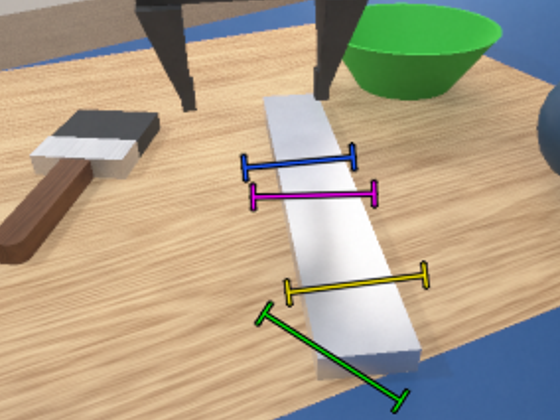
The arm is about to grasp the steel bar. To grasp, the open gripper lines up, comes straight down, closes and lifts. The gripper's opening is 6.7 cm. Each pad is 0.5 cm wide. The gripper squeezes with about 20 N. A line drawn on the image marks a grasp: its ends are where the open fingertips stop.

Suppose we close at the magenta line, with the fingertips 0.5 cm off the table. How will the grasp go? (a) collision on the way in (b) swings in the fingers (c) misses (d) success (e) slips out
d
